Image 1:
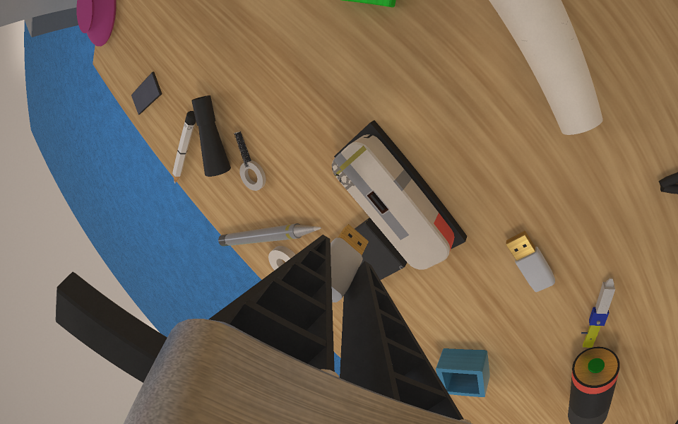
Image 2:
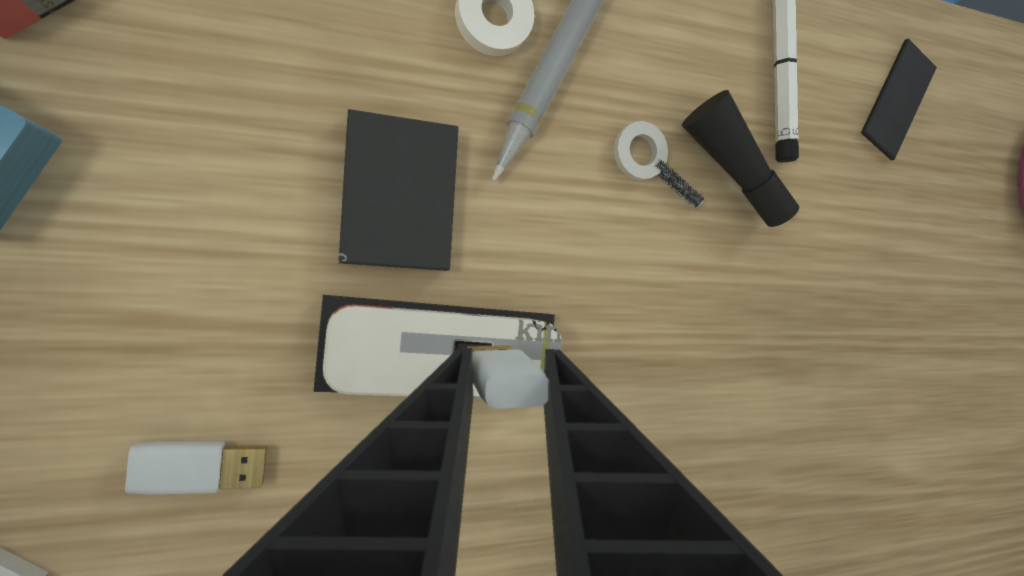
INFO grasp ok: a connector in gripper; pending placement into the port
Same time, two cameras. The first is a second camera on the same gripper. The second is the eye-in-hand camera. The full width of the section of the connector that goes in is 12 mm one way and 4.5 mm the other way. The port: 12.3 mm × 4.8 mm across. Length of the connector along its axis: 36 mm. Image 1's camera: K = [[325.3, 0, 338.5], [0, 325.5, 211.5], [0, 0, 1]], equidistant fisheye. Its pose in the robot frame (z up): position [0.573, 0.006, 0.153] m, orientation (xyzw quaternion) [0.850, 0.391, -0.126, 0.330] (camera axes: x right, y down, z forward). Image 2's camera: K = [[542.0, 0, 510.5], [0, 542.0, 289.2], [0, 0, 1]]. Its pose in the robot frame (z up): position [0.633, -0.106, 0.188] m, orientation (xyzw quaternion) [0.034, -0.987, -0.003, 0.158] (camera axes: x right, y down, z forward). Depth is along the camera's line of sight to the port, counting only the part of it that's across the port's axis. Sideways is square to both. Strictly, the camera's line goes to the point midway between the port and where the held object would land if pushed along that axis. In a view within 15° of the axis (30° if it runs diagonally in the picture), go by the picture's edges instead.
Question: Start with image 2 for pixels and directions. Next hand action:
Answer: Swing the connector's rear end 7° toward the top of the picture and 3° further from the camera, pivoting on its tip. Roll it 6° clockwise, as seen from its rear end. Move the connector 0.8 mm toward the bottom of the picture and 3.0 mm further from the camera. Then guide it straight in.
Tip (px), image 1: (355,235)
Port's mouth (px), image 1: (377,202)
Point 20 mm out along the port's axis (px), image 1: (361,222)
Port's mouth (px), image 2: (473,349)
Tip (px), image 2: (488,353)
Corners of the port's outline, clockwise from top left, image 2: (454,340), (492,343), (490,357), (453,355)
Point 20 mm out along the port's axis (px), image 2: (490,357)
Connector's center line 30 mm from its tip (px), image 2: (511,383)
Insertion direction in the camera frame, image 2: [-0.31, -0.02, 0.95]
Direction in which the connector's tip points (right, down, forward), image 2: [-0.21, -0.10, 0.97]
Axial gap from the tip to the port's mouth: 26.4 mm
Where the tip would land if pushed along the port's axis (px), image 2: (465,343)
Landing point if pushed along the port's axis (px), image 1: (378,208)
